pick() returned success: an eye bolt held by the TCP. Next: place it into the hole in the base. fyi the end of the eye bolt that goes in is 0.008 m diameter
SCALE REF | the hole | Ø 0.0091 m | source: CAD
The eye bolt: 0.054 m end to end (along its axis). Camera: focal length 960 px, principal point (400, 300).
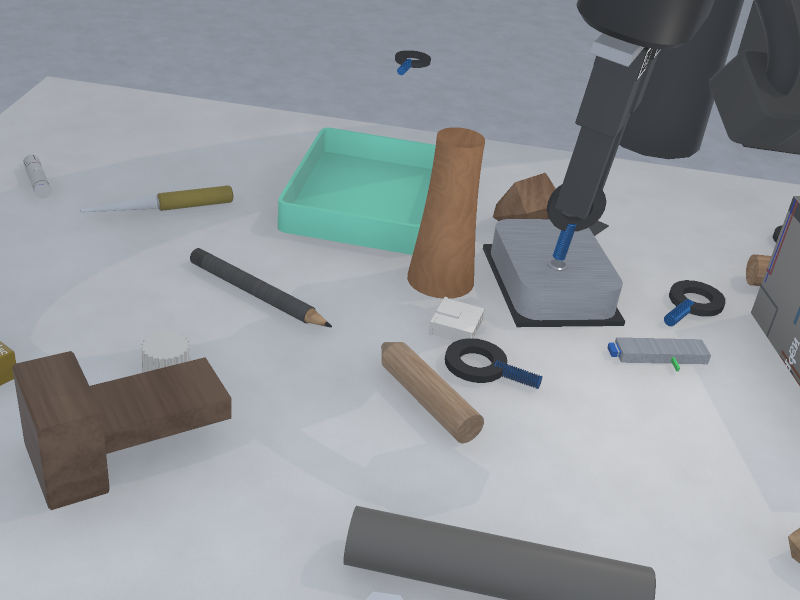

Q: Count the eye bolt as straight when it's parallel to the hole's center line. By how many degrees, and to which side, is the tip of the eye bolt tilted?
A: 5° to the left

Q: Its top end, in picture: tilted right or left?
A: right
